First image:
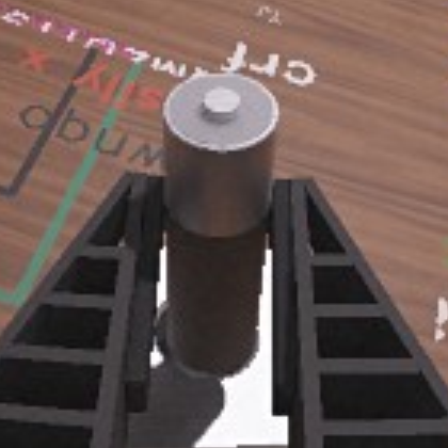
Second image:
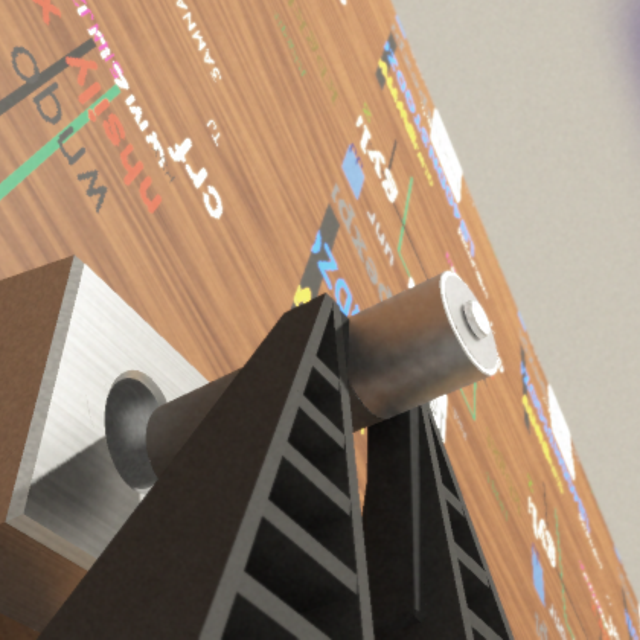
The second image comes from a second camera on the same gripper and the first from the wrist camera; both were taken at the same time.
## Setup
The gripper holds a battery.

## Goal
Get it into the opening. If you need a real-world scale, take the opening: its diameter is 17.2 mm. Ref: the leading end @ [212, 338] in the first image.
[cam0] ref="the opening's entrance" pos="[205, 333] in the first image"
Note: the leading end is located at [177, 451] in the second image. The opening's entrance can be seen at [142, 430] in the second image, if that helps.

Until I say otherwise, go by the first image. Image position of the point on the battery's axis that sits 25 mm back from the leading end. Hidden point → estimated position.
[216, 240]

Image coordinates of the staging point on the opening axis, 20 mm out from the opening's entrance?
[230, 266]

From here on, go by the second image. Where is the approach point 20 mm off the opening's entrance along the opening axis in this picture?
[253, 401]

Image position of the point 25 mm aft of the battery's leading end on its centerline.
[313, 391]

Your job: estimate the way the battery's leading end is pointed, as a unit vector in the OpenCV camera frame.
[-0.81, 0.45, 0.37]

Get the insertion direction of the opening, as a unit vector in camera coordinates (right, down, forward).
[-0.90, 0.31, 0.31]

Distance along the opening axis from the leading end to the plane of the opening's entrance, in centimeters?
0.82 cm

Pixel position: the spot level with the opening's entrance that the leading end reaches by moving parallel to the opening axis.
[131, 462]

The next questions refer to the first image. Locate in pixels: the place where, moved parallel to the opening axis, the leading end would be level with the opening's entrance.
[202, 362]

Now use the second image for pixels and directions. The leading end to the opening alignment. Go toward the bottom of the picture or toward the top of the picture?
Up

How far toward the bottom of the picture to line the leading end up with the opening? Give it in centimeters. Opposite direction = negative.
-0.43

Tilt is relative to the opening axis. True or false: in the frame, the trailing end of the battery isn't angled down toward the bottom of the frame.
True

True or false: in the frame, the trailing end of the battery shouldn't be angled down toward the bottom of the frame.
False

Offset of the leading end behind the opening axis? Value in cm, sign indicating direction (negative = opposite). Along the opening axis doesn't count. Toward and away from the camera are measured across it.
-0.44

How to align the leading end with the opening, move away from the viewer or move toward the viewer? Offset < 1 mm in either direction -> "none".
Away

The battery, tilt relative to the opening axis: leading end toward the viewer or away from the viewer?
Away

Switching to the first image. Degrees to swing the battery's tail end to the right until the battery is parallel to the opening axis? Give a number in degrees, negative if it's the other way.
10
